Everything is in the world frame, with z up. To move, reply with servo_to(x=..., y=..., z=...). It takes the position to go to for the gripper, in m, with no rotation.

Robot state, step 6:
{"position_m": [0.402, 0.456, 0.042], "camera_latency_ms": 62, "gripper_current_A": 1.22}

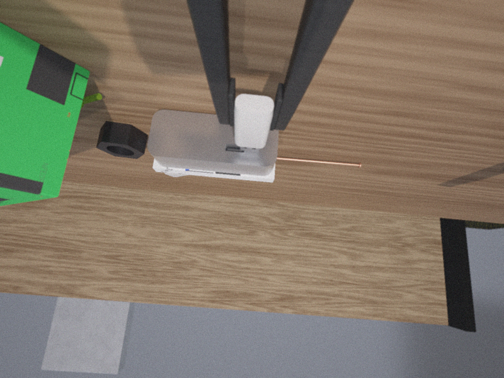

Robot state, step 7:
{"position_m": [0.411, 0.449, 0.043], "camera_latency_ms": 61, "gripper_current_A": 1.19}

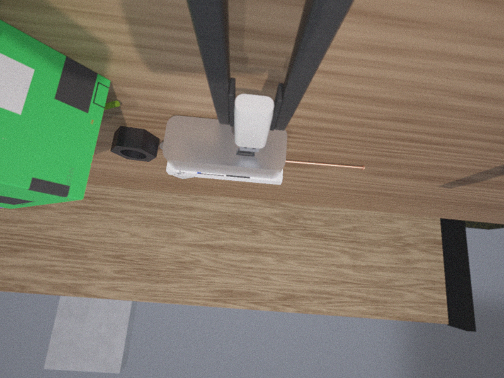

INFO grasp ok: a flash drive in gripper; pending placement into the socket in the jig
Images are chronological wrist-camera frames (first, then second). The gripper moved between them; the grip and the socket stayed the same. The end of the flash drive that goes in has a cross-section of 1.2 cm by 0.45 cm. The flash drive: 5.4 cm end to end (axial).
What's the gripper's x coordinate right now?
0.411
